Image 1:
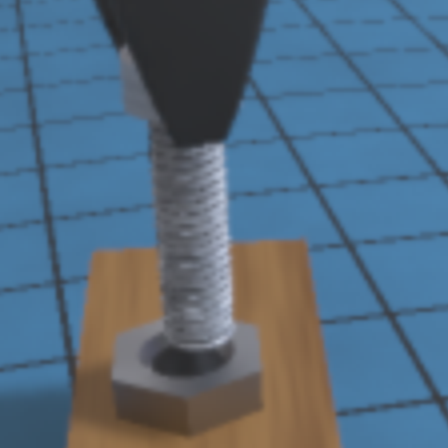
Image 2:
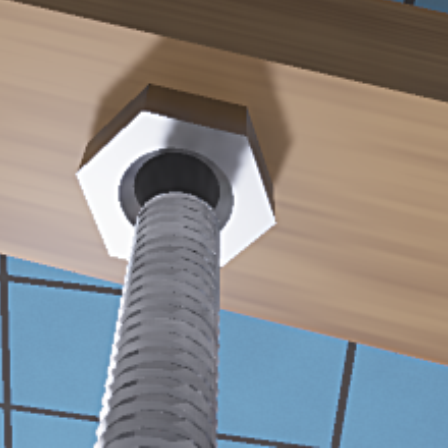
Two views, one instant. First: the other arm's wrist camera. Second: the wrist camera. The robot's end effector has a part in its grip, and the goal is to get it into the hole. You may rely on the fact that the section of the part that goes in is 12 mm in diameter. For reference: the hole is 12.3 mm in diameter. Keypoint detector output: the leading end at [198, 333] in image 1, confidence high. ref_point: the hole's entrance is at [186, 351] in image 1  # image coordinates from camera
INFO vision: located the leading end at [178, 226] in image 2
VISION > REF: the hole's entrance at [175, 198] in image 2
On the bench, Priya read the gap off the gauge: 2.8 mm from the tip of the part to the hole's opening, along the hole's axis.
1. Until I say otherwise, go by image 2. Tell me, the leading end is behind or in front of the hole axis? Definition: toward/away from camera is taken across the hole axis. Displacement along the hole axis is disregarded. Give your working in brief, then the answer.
Image 2: leading end at [178, 226], hole at [175, 198]
Image 1: leading end at [198, 333], hole at [186, 351]
Let g be the gap along the axis, d the offset away from image 2's camera, and s the offset to the right in image 2
s ≈ 0.9 mm
In image 2 it looks 3.6 mm out along the axis: 0.6 g + 0.8 d - 0.01 s = 3.6
In image 1 it looks 2.9 mm out along the axis: 0.85 g + 0.03 d + 0.52 s = 2.9
Solving: g = 2.8 mm, d = 2.4 mm
Answer: behind

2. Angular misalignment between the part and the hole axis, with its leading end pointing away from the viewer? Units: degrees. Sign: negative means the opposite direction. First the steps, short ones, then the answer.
If it were straight, the part would be seen about 39° from end-on
It's seen about 38° from end-on
Its back end leans 39 - 38 = 1° toward the viewer, so its leading end points away from the viewer
Answer: 1

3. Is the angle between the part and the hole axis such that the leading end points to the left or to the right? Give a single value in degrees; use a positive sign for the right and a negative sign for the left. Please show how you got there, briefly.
Leading end at [178, 226]
30 mm back along its center line: [159, 419]
If it were straight, that would be at [153, 419]
The difference has a component of 5.3 px to the right
At about 9.91 px/mm, that's 5.3 / 9.91 = 0.5 mm
Its back end leans asin(0.5 / 30) = 1° that way, so its leading end points to the left
Answer: -1
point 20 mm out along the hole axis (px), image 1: [179, 246]
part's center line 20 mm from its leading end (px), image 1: [191, 225]
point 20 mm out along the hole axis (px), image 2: [160, 305]
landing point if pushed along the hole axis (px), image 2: [179, 213]
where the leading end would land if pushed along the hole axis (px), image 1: [199, 347]
